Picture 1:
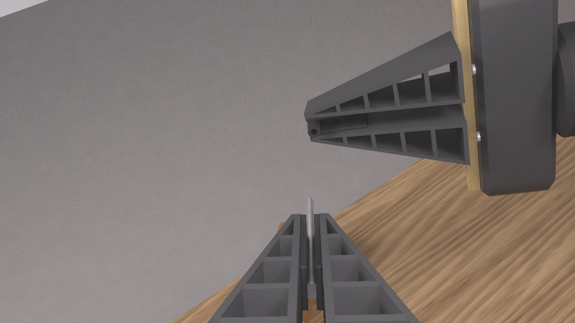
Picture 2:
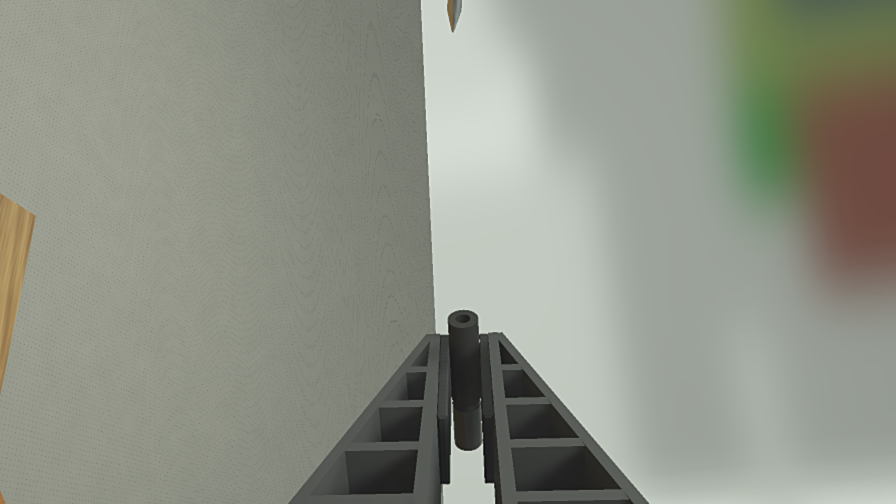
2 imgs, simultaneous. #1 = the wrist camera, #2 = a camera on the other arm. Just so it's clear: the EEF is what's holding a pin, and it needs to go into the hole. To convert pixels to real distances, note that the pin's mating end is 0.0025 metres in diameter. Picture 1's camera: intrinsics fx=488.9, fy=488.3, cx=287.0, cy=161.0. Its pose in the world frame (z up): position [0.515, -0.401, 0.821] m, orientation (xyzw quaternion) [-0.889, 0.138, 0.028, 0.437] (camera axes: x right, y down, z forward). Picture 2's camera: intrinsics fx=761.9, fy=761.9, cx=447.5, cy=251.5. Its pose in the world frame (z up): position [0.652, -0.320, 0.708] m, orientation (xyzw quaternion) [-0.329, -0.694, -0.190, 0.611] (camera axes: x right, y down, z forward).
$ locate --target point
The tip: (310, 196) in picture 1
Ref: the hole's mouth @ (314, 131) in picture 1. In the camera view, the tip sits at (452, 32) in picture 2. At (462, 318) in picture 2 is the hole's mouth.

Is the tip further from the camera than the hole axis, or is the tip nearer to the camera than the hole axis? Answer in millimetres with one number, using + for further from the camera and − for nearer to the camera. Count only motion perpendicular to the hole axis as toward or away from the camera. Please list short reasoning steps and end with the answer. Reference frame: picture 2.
Picture 2: tip at (452, 32), hole at (462, 318)
Picture 1: tip at (310, 196), hole at (314, 131)
Let g be the gap along the axis, d the offset away from picture 2's camera, and s the offset to the right in picture 2
s ≈ 0.4 mm
In picture 2 it looks 48.2 mm out along the axis: 0.81 g + 0.58 d = 48.2
In picture 1 it looks -2.4 mm across the axis (right is positive): -0.98 d - 0.2 s = -2.4
Solving: g = 57.8 mm, d = 2.4 mm
Final answer: 2.4
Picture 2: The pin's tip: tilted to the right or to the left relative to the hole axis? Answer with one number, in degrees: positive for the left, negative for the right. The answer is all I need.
6
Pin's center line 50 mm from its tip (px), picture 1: (311, 273)
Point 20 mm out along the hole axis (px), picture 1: (314, 150)
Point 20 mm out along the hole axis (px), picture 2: (459, 233)
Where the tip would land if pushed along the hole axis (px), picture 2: (464, 311)
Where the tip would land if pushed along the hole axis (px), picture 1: (309, 132)
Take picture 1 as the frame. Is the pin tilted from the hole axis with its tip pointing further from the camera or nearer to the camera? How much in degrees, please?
Further, 6°
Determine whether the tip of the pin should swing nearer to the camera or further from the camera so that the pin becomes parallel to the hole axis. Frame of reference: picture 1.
Nearer
